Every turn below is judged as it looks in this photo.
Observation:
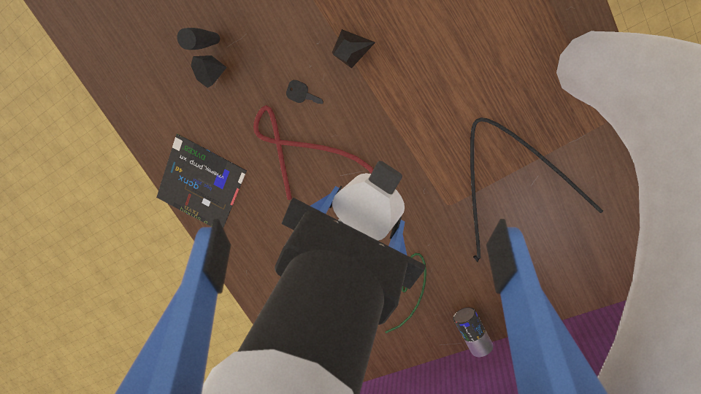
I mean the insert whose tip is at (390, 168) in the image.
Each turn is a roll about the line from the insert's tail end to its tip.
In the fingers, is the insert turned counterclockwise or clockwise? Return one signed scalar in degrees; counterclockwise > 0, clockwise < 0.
-12
